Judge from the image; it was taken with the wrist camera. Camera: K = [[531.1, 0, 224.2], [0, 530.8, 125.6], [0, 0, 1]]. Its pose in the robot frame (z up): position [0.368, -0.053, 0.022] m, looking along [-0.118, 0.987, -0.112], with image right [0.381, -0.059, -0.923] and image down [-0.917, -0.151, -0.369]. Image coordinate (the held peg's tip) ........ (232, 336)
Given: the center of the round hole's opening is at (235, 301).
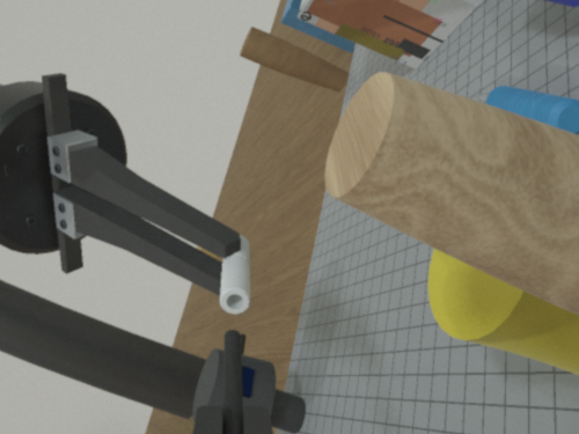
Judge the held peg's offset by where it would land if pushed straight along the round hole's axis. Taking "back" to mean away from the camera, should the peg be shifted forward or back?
forward

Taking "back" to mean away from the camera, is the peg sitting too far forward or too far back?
too far back

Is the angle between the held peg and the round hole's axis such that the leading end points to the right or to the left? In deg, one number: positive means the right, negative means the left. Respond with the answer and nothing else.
-1.3

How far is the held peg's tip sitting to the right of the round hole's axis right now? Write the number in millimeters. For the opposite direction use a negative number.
-0.4

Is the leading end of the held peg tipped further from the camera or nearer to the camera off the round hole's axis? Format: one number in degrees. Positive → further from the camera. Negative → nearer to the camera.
-1.1

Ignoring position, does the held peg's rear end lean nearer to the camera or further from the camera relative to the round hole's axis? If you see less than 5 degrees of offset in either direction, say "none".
none

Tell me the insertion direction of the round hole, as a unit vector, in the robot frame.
[0.15, 0.99, -0.04]

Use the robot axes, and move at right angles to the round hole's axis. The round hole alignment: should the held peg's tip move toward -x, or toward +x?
+x

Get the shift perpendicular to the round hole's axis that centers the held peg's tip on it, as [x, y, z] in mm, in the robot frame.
[3.5, -0.5, 1.0]

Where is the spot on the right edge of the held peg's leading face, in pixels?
(240, 336)

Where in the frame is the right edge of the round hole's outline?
(243, 302)

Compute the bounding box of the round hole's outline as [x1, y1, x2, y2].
[226, 294, 243, 309]

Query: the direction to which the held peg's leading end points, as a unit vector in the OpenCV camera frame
[0.01, -0.29, 0.96]

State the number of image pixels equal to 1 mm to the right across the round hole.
3.5

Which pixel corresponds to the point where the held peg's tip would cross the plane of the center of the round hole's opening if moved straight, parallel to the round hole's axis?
(233, 312)
